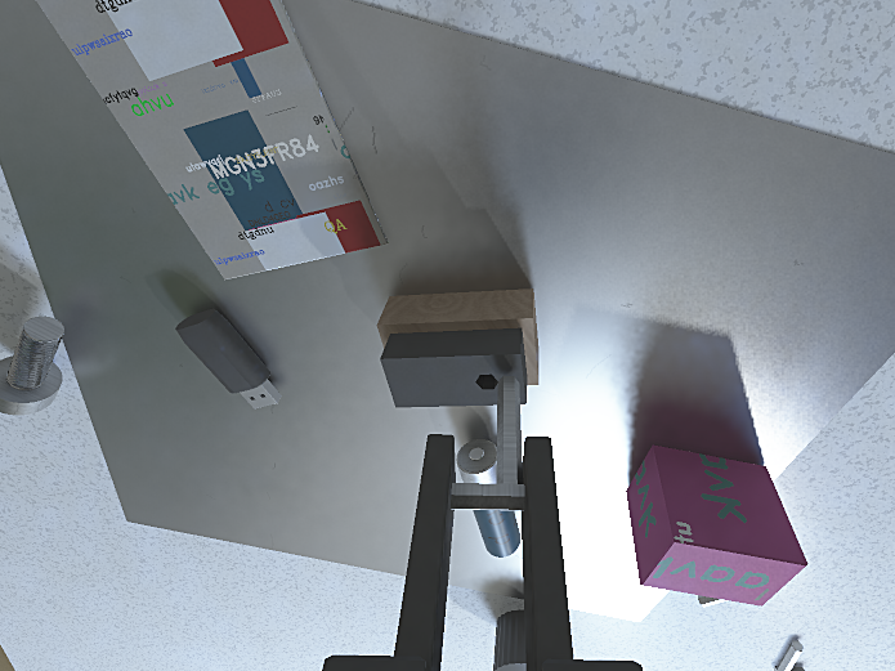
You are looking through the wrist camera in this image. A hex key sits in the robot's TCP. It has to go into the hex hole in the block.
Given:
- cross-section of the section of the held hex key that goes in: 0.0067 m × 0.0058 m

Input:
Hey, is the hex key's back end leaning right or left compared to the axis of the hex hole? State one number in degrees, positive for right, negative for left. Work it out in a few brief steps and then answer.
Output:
Tip at (508, 381)
30 mm back along its center line: (509, 461)
If it were straight, that would be at (501, 461)
The difference has a component of 7.7 px right
At about 3.82 px/mm, that's 7.7 / 3.82 = 2.0 mm
Its back end leans asin(2.0 / 30) = 4° that way, so its tip points left
=> 4
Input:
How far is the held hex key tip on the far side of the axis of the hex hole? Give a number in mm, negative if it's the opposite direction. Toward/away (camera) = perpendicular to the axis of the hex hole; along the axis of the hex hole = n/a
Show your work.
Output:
Tip at (508, 381), hex hole at (487, 382)
Gap along the axis ≈ 2.1 mm
Pushed straight in, it lands at (508, 377)
Its miss has a component of 7.2 px towards the camera
Scale that way ≈ 2.31 px/mm
Offset = 7.2 / 2.31 = 3.1 mm
=> -3.1
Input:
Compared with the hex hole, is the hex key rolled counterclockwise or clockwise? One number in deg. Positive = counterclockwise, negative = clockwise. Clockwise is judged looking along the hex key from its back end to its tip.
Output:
-8
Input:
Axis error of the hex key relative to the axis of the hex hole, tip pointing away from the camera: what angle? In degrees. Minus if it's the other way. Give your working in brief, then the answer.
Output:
If it were straight, the hex key would be seen about 44° from end-on
It's seen about 43° from end-on
Its back end leans 44 - 43 = 1° towards the camera, so its tip points away from the camera
=> 1
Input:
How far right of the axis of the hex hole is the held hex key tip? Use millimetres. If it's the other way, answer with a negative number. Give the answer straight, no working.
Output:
6.7
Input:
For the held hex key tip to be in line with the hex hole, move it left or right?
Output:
Left
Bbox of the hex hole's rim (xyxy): [475, 374, 498, 389]
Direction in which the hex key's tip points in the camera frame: [0.01, -0.57, 0.82]
